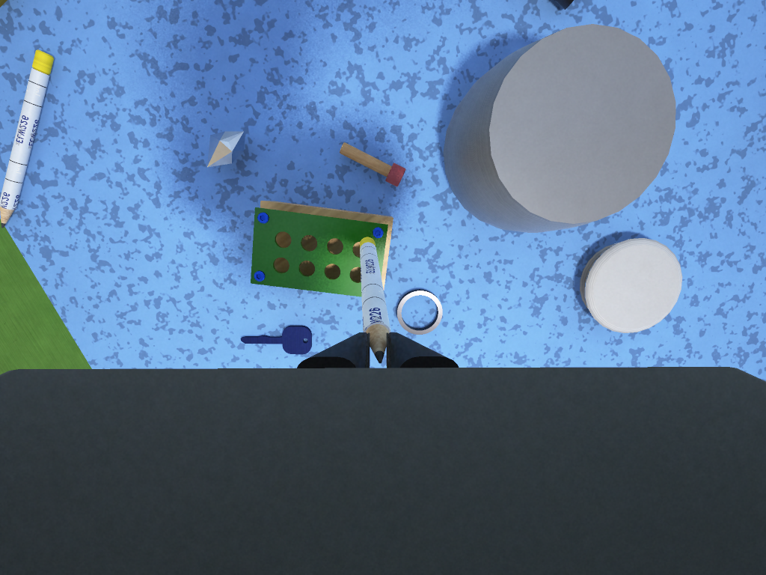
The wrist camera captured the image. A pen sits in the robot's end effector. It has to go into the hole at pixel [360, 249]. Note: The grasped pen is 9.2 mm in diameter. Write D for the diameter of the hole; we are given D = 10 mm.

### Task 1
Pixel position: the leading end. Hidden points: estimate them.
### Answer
[367, 244]

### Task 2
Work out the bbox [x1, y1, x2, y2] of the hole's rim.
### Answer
[352, 241, 368, 257]

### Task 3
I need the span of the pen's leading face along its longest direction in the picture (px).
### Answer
12 px

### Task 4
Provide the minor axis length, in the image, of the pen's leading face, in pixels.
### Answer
12 px

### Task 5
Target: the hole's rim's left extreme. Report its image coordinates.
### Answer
[352, 249]

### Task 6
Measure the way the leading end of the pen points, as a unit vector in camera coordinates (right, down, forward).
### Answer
[-0.07, -0.37, 0.93]

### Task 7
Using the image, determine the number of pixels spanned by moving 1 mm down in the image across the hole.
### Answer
1.6

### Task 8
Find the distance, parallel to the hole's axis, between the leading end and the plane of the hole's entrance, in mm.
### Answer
Hard to tell from nearly end-on: probably 0 to 16 mm. A look from the side would settle it.

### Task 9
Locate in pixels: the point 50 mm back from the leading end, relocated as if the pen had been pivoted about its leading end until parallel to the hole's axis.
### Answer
[364, 255]

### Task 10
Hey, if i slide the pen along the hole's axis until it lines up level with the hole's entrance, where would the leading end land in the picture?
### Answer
[367, 242]

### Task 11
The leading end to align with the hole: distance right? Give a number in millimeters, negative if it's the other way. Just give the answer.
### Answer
-4.3

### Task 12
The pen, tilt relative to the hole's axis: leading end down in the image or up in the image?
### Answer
Up

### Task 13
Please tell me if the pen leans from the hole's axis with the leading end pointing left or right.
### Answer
Left

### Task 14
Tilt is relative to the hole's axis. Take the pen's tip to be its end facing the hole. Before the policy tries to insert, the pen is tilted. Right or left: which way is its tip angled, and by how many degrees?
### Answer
Left, 3 degrees

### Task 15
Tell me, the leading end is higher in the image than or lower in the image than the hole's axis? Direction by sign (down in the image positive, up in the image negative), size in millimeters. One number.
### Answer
-4.2

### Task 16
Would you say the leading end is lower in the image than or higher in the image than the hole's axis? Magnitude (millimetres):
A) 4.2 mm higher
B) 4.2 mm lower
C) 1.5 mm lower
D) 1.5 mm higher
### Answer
A
